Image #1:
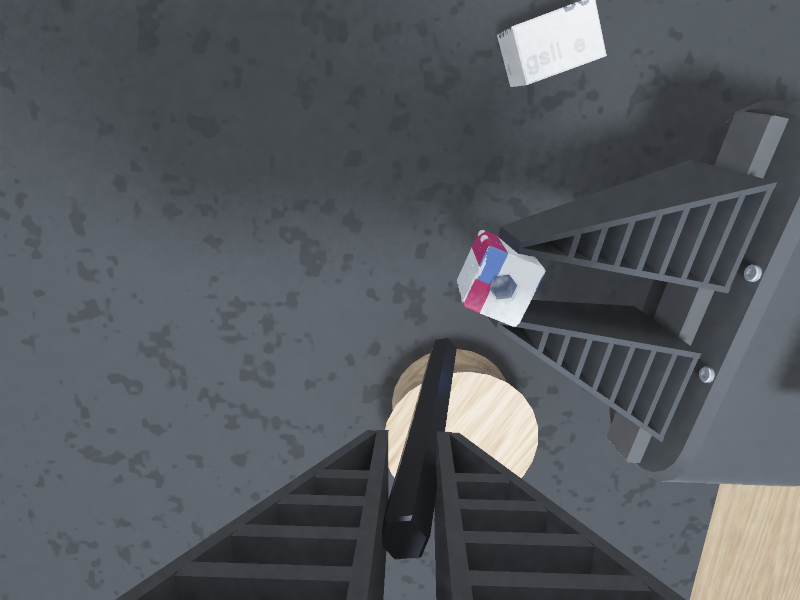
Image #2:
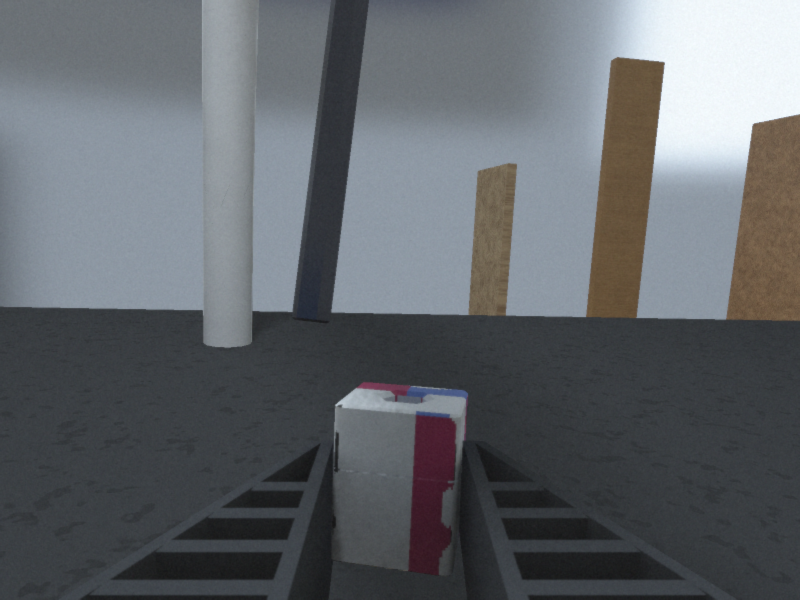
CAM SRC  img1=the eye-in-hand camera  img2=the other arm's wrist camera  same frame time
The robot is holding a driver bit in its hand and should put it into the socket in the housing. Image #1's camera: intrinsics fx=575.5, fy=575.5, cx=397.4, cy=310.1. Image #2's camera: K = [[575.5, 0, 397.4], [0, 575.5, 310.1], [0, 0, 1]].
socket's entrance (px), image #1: (503, 287)
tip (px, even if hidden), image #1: (443, 349)
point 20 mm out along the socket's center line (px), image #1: (514, 311)
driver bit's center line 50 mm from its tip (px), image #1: (426, 428)
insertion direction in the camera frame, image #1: [0.03, -0.32, 0.95]
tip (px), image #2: (310, 321)
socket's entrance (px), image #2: (405, 396)
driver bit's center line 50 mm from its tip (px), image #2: (343, 51)
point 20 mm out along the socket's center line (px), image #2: (411, 270)
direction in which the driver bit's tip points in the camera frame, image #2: [-0.12, 0.99, -0.04]
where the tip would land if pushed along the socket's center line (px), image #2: (308, 375)
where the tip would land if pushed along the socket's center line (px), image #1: (442, 335)

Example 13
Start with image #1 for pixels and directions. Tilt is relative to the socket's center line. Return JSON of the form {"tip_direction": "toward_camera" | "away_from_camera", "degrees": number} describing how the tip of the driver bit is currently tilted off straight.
{"tip_direction": "away_from_camera", "degrees": 7.0}

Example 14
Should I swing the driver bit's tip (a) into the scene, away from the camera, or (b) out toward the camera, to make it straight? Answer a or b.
b

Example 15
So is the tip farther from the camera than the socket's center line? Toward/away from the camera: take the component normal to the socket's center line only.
yes

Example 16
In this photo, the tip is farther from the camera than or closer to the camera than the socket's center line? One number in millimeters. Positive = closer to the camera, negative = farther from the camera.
-9.2

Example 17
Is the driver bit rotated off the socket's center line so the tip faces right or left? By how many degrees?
right, 4.3 degrees

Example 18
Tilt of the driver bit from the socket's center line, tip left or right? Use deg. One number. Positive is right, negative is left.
4.3

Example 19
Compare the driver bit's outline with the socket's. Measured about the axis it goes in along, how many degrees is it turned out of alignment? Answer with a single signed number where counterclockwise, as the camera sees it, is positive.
+3.8 degrees

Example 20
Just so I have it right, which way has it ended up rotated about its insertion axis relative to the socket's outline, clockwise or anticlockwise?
Anticlockwise

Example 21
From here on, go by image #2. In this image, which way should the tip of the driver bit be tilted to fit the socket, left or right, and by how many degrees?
Right, 4.6 degrees

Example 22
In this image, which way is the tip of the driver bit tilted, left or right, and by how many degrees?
Left, 4.6 degrees
